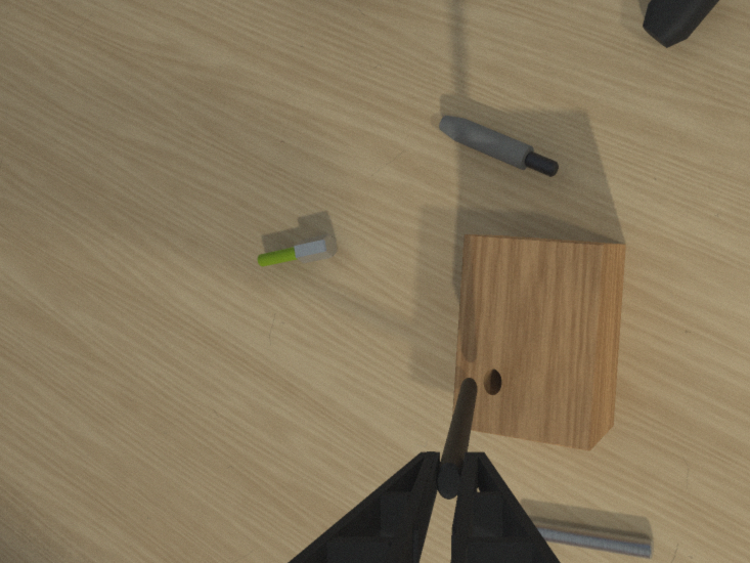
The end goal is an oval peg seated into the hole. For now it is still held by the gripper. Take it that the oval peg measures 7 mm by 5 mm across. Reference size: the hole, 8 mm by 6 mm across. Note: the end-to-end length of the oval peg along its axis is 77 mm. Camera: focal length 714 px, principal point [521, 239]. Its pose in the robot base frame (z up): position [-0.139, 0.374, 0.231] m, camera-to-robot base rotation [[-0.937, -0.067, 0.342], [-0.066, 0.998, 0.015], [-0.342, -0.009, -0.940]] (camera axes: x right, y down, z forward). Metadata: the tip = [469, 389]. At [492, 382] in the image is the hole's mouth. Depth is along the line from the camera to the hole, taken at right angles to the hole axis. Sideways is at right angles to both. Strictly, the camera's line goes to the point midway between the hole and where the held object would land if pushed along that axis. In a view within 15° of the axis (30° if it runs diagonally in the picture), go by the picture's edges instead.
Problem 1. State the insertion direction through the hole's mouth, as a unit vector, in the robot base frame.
[0.00, 0.00, -1.00]

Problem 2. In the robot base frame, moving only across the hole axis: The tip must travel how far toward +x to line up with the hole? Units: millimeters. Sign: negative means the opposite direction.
-4.5

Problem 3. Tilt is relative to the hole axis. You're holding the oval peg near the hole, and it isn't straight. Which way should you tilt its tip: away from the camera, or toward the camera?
toward

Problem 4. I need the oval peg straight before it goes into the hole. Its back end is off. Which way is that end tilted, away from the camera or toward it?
Toward the camera.

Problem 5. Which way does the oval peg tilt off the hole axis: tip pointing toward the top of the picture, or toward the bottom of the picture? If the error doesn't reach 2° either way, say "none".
Up

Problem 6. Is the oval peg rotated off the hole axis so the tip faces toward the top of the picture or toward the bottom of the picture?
Up

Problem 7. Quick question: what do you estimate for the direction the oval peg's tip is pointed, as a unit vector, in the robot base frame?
[0.37, 0.00, -0.93]

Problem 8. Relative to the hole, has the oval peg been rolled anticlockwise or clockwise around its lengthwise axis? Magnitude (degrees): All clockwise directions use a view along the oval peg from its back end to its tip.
Anticlockwise, 3°

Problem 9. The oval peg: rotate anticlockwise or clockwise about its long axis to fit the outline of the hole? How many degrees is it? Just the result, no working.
Clockwise, 3°

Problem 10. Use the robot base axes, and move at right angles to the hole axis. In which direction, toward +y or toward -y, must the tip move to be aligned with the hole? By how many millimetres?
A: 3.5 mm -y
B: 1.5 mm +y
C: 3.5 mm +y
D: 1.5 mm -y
D

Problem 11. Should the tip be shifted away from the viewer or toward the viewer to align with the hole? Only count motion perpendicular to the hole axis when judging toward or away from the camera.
Toward

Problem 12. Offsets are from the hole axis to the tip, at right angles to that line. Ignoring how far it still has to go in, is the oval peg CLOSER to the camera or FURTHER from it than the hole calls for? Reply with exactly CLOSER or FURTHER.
FURTHER
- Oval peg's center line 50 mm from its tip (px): [458, 439]
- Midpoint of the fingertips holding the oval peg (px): [452, 466]
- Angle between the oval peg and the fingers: 0°
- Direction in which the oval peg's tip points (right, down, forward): [-0.02, -0.02, 1.00]
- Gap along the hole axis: 7.0 mm
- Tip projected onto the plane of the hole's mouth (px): [478, 384]
